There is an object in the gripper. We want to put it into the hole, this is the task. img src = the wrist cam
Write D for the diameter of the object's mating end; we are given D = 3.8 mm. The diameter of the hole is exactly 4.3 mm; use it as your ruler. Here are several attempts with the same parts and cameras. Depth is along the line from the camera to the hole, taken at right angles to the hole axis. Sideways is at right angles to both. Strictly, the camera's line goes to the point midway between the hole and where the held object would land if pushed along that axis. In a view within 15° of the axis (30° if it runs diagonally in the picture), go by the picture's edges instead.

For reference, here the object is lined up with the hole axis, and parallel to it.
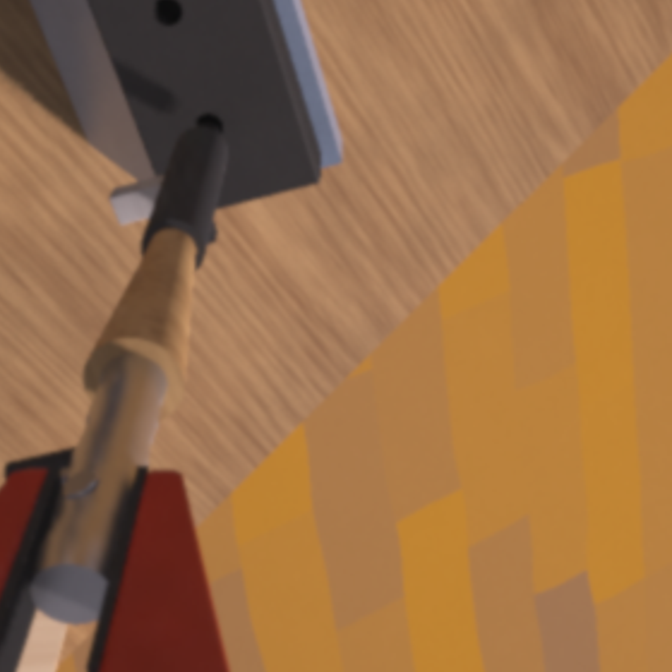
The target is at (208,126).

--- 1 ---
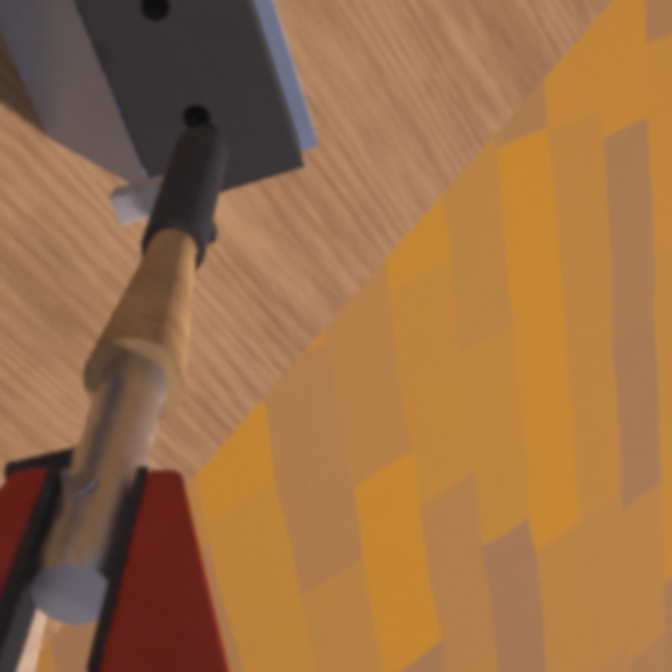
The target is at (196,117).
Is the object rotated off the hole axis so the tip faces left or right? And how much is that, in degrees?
right, 7°

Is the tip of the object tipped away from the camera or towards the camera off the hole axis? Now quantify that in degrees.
away, 1°
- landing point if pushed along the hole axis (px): (206,115)
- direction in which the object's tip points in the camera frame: [0.01, -0.41, 0.91]

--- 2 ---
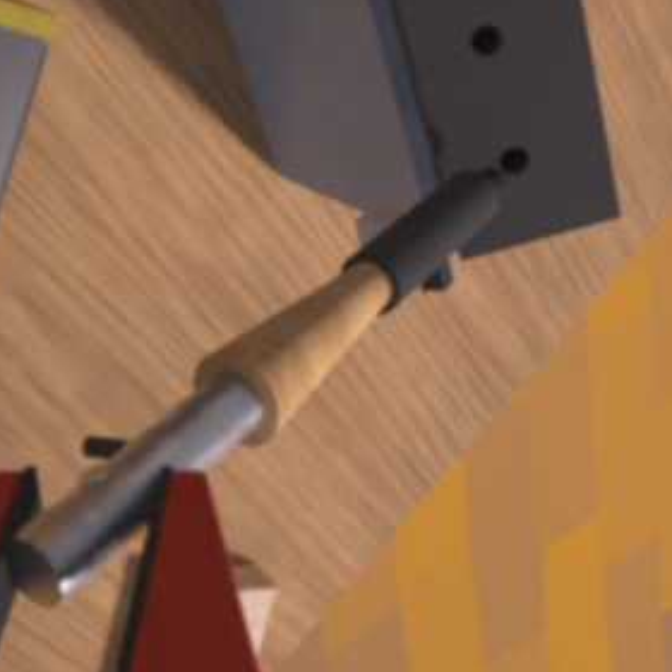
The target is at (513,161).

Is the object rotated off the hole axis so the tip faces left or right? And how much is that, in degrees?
right, 28°

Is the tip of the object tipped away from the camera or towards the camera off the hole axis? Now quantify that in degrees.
away, 20°
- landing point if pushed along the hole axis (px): (486,170)
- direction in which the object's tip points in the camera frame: [0.51, -0.32, 0.80]

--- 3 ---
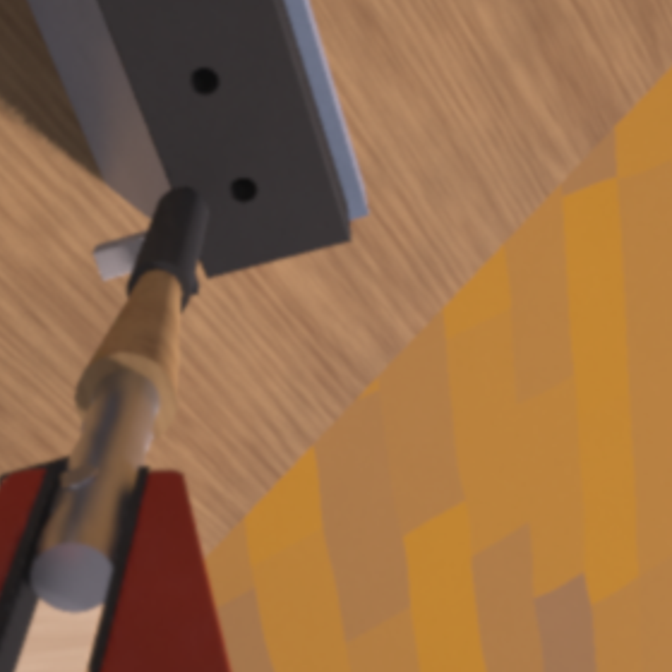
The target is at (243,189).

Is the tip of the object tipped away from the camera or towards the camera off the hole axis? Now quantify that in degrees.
away, 9°
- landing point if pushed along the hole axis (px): (187,192)
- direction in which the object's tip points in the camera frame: [-0.04, -0.29, 0.96]

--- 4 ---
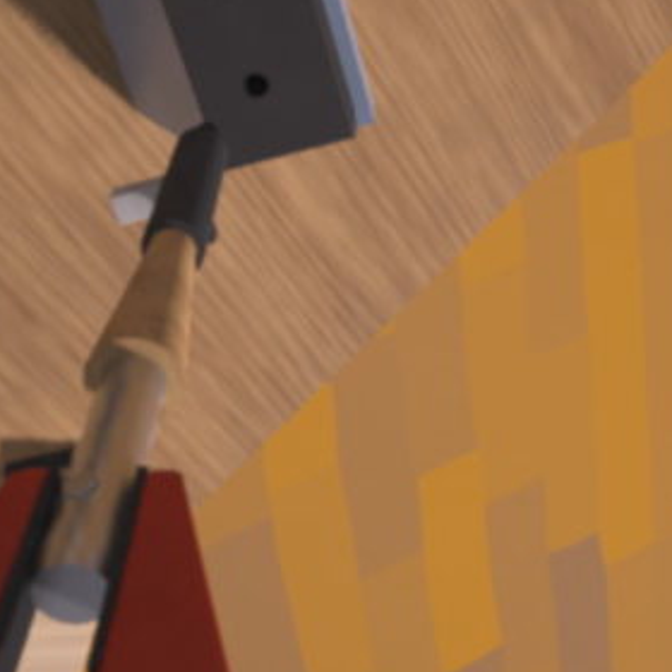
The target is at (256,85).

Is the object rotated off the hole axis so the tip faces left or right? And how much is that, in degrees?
left, 1°
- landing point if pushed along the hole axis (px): (223,85)
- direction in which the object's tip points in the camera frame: [0.01, -0.41, 0.91]

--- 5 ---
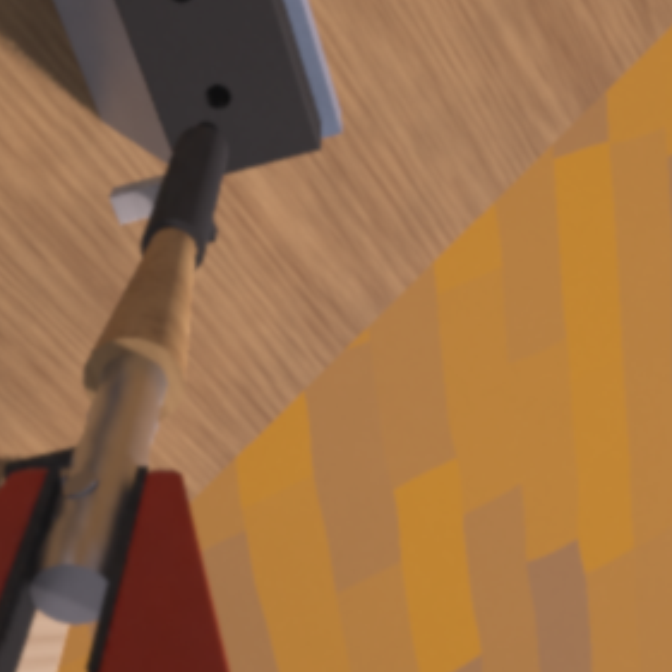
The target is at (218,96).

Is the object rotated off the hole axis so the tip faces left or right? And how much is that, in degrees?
0°

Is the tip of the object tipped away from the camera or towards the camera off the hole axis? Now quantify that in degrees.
0°
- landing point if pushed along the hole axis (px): (217,95)
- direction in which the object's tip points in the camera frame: [0.01, -0.41, 0.91]

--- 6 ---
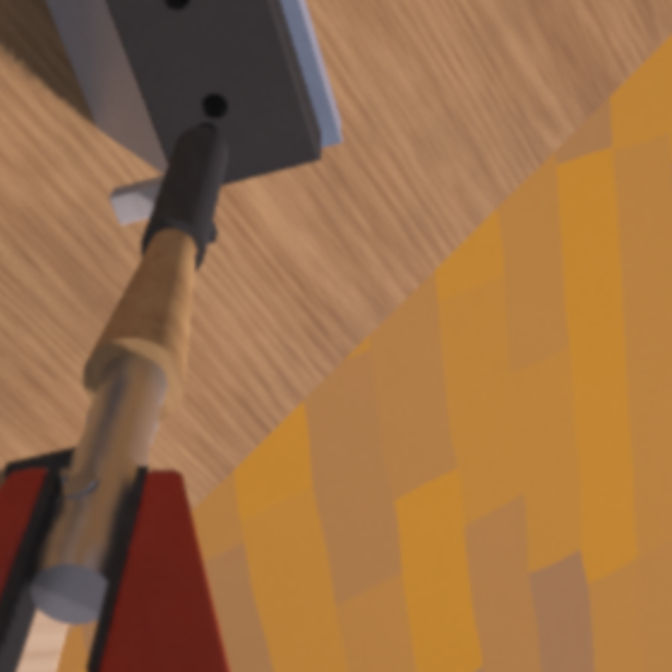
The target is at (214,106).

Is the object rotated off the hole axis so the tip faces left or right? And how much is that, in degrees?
0°

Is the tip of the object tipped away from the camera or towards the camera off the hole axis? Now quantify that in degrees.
0°
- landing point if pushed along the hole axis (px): (214,106)
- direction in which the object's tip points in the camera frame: [0.01, -0.41, 0.91]

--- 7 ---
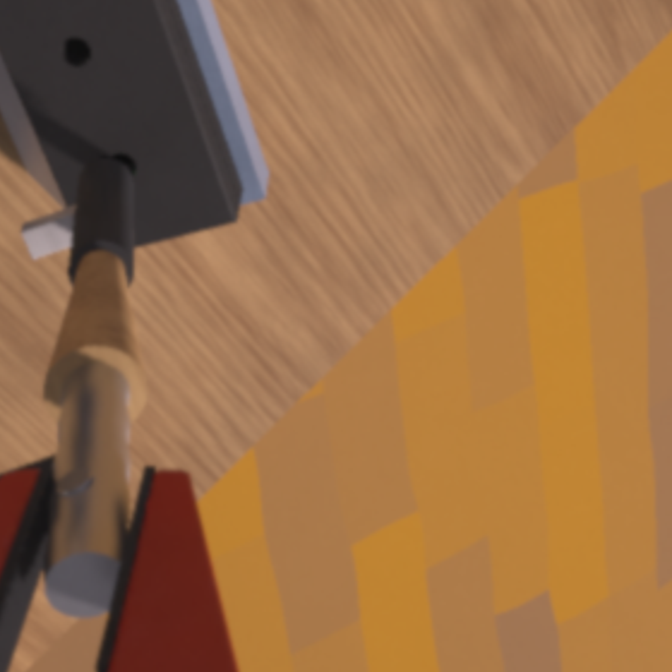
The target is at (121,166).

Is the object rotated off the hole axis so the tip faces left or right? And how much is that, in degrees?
left, 8°

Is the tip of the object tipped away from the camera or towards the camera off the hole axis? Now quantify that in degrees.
away, 8°
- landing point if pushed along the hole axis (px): (106,165)
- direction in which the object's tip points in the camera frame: [-0.18, -0.35, 0.92]
